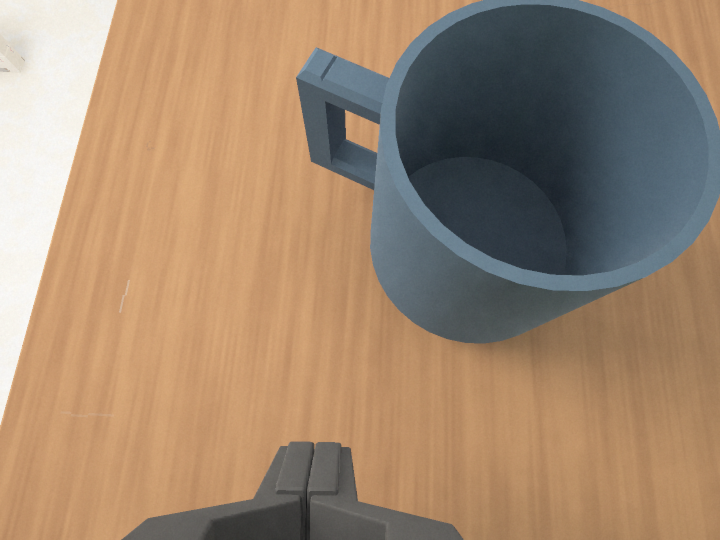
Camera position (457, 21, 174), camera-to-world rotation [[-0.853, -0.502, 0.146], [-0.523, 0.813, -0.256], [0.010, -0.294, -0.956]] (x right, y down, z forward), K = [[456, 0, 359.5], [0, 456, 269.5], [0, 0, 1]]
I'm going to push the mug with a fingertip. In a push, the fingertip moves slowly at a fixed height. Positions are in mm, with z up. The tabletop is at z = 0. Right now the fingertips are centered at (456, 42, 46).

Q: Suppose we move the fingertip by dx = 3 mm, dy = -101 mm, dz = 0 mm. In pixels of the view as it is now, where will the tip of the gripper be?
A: (483, 178)

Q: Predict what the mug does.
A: It slides along with almost no turn.

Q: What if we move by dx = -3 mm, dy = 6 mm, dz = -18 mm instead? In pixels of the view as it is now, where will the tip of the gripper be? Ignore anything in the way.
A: (316, 499)

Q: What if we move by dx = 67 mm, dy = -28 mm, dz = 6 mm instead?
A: (169, 256)

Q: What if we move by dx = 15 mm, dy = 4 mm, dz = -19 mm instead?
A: (270, 456)
